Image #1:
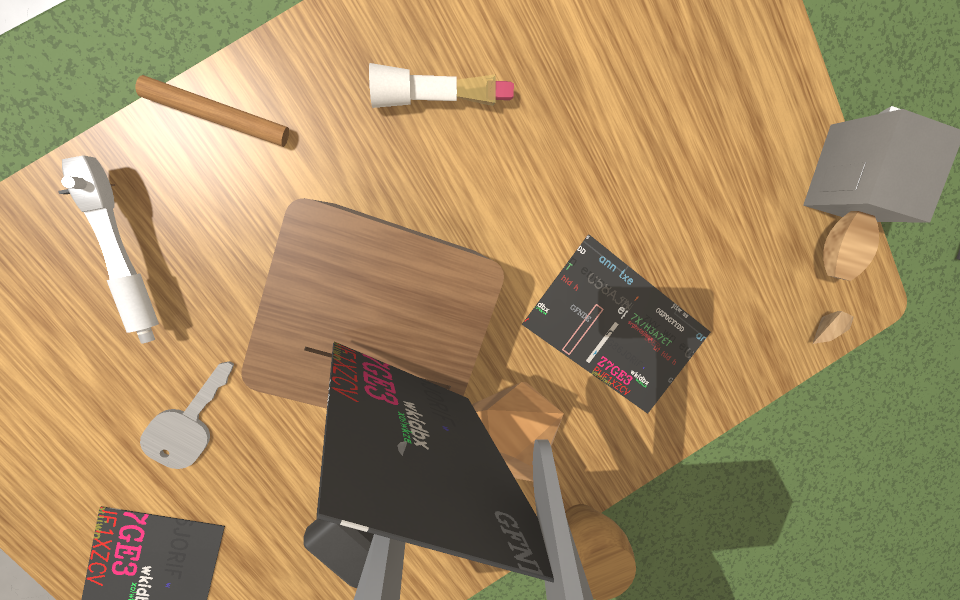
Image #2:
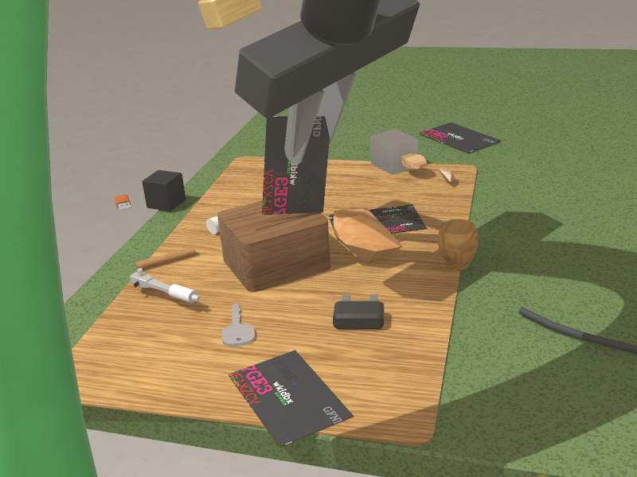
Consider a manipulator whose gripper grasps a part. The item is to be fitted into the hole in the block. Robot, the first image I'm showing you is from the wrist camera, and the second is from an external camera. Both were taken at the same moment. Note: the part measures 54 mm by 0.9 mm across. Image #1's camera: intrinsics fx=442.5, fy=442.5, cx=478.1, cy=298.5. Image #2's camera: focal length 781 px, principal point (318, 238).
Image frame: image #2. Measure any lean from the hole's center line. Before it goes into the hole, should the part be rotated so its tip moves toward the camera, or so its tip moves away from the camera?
It should be rotated so its tip moves away from the camera.
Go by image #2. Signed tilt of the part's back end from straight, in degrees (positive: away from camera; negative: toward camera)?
+3°
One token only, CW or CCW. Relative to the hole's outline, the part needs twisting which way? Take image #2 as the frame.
CCW
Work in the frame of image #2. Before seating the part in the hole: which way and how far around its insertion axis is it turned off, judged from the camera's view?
clockwise 11°
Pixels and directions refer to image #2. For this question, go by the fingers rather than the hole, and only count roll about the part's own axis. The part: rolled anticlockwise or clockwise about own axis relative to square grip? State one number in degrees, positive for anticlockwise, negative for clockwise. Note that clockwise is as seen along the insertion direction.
-31
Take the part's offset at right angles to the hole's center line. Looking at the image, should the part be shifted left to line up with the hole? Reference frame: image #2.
Yes
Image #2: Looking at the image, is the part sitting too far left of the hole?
No
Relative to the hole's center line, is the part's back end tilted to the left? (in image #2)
no
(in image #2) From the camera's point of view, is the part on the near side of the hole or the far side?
The far side.
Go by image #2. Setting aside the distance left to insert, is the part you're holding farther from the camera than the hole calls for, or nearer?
Farther
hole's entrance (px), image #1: (379, 368)
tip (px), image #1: (404, 372)
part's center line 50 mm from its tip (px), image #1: (428, 447)
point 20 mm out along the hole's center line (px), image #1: (375, 389)
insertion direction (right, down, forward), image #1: [-0.14, -0.18, 0.97]
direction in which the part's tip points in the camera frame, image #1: [-0.28, -0.23, 0.93]
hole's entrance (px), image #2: (285, 221)
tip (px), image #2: (292, 213)
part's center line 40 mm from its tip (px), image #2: (295, 169)
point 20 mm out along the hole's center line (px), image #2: (283, 200)
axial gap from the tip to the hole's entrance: 5 mm
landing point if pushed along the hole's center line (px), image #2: (293, 218)
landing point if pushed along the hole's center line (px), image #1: (404, 368)
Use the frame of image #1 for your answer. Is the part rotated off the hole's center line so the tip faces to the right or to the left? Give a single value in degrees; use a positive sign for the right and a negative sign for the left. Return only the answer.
-8
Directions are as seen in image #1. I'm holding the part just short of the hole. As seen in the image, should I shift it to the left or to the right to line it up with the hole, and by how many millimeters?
To the left, 9 mm
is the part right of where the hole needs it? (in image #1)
yes
